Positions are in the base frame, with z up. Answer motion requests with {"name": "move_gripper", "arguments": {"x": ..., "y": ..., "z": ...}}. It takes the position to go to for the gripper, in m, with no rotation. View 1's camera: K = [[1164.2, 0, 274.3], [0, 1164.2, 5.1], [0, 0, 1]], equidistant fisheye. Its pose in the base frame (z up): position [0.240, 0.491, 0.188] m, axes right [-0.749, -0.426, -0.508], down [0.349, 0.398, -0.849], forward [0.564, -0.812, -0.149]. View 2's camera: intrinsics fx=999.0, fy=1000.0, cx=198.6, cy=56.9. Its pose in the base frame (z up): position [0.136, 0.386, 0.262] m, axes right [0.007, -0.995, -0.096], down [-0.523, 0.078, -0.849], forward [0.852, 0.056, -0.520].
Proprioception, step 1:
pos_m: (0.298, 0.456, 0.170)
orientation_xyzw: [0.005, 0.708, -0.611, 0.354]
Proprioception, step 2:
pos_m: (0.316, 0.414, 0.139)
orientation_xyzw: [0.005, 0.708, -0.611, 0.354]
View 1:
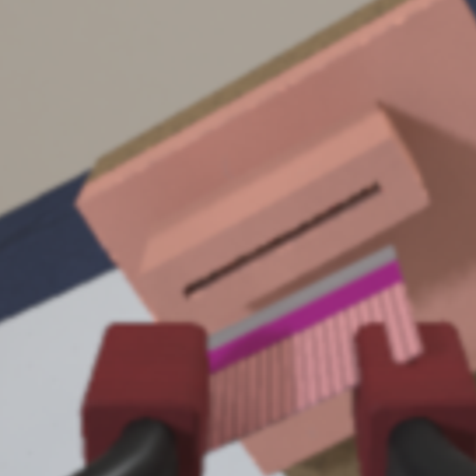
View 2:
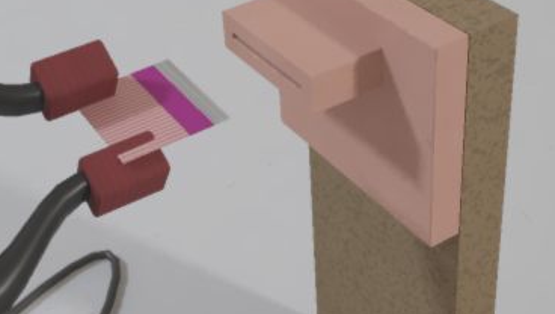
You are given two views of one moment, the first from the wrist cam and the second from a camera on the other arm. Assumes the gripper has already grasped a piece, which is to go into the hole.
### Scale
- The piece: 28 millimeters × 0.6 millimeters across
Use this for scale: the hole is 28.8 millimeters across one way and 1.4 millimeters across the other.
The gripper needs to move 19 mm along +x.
{"name": "move_gripper", "arguments": {"x": 0.335, "y": 0.414, "z": 0.139}}
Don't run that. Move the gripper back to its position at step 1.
{"name": "move_gripper", "arguments": {"x": 0.298, "y": 0.456, "z": 0.170}}
